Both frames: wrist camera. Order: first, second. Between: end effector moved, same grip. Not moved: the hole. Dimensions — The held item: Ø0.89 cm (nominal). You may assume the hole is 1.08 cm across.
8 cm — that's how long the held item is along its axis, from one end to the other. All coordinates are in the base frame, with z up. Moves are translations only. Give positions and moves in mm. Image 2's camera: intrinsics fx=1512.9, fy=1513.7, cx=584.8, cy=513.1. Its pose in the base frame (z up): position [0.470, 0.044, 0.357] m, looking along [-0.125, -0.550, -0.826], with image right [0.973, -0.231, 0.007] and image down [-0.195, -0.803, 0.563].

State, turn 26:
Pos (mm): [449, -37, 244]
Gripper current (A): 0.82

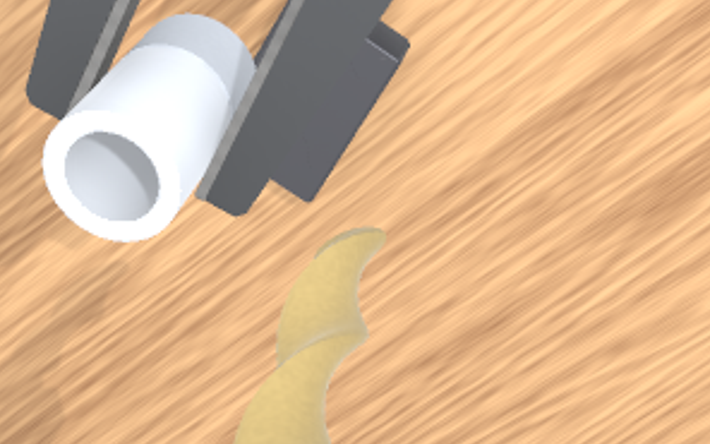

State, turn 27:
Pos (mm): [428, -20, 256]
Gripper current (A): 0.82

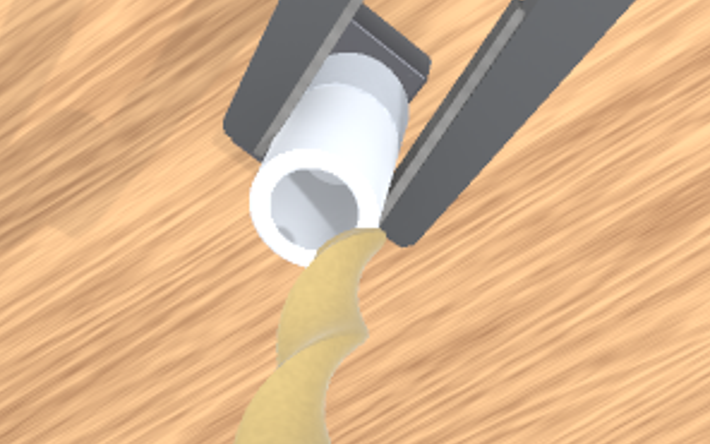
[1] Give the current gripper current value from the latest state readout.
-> 0.82 A
